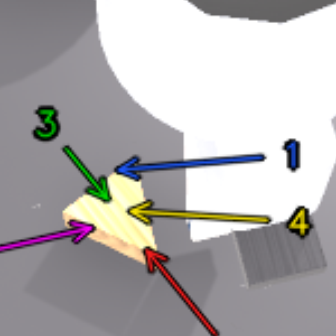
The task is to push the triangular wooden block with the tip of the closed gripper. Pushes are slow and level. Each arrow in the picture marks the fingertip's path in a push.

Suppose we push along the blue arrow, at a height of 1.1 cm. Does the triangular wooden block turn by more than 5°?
Yes.
